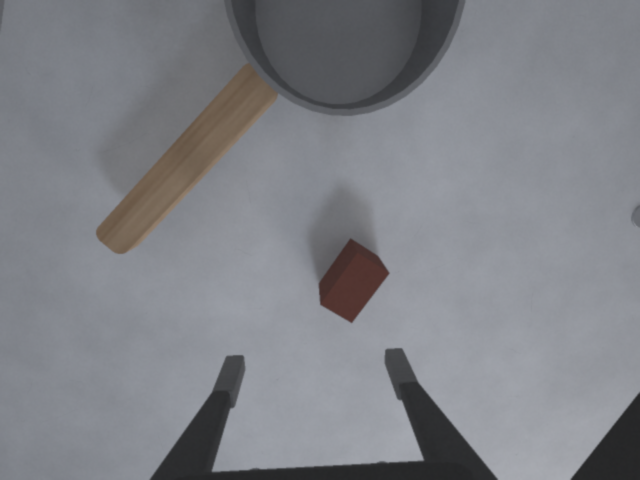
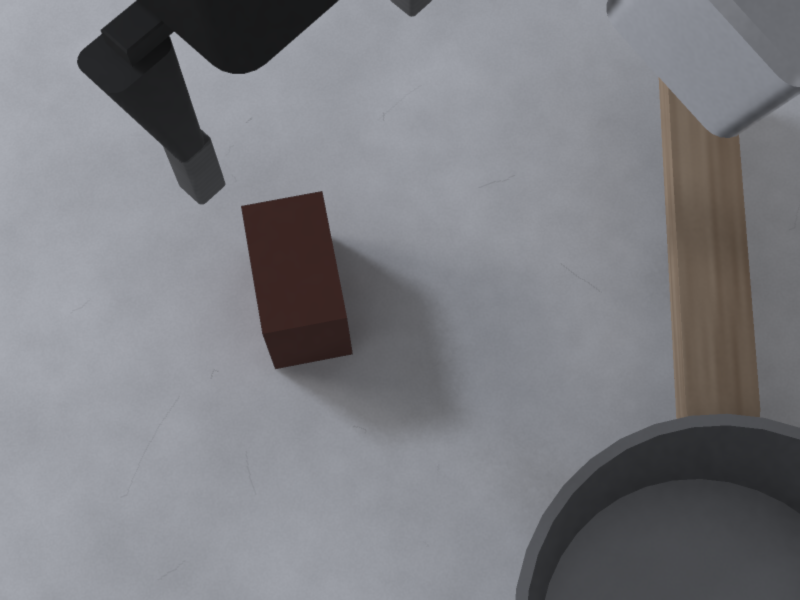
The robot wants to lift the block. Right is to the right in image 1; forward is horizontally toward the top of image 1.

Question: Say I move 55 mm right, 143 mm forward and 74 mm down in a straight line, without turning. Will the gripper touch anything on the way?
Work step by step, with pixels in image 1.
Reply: Path of the gripper's tip: (315, 359) to (398, 88)
Height above the table: 89 mm to 15 mm
After 144 mm, a finger hits the pan at (328, 113).
Answer: Yes
